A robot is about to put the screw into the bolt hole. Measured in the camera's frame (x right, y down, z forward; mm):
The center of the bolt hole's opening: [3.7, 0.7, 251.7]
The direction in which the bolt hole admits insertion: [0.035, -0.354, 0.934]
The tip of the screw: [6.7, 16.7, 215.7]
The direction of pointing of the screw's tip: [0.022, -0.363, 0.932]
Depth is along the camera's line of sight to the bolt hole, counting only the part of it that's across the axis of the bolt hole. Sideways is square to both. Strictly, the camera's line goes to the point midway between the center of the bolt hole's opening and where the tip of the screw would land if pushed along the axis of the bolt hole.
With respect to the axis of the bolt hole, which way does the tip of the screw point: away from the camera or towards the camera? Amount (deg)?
0°

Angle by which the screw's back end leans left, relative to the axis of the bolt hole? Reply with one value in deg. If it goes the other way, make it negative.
-1

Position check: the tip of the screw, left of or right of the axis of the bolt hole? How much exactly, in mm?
4.5 mm right

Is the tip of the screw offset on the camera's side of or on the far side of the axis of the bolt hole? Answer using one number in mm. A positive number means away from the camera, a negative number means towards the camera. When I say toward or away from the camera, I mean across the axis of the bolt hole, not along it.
2.1
